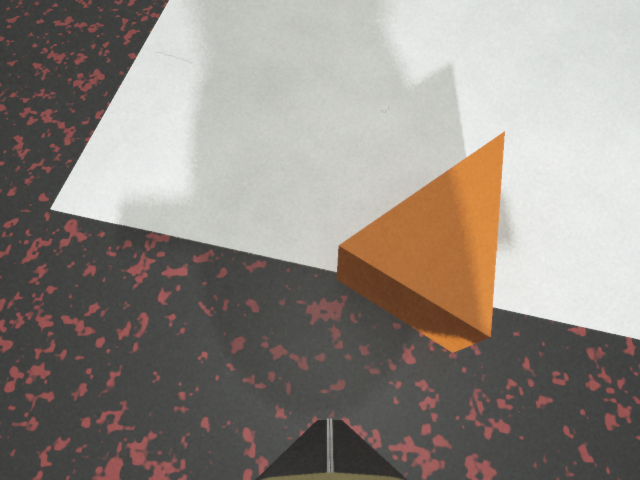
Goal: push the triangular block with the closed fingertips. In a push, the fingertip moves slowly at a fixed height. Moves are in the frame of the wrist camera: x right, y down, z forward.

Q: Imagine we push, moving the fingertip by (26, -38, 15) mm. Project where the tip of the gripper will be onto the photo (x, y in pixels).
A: (411, 283)

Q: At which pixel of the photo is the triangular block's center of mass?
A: (431, 250)

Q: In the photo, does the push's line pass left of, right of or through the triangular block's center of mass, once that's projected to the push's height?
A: Through it

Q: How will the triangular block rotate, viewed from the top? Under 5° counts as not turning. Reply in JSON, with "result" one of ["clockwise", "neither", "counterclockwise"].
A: {"result": "neither"}

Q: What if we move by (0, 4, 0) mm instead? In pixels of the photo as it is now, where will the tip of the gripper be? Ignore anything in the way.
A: (329, 439)

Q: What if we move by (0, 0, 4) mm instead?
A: (329, 419)
